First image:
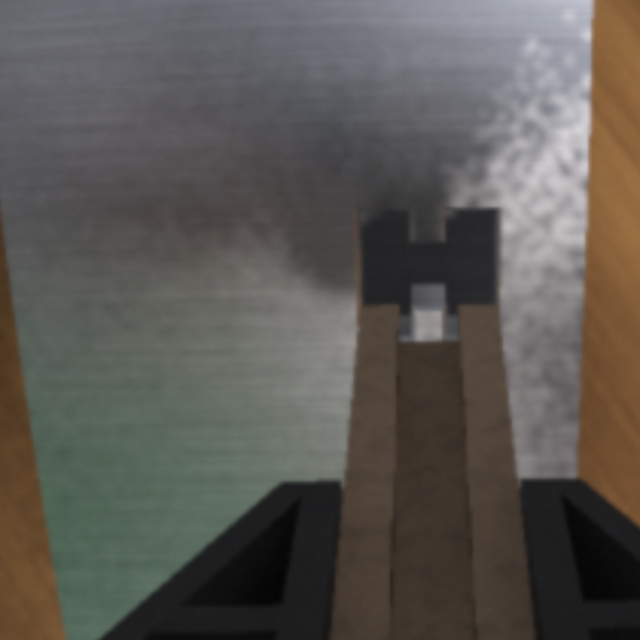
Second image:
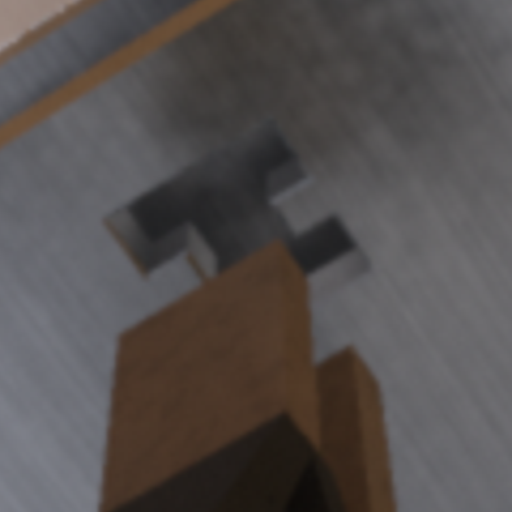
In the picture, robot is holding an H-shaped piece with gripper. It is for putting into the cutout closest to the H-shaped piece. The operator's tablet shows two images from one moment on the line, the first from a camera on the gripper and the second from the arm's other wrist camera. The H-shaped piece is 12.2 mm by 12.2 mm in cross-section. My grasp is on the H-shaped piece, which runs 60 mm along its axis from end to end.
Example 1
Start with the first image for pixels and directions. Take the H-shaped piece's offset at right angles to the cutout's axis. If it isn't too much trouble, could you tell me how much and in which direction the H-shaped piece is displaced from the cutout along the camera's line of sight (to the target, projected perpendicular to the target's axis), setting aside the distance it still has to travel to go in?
0.8 mm away from the camera

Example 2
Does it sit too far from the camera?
Yes.
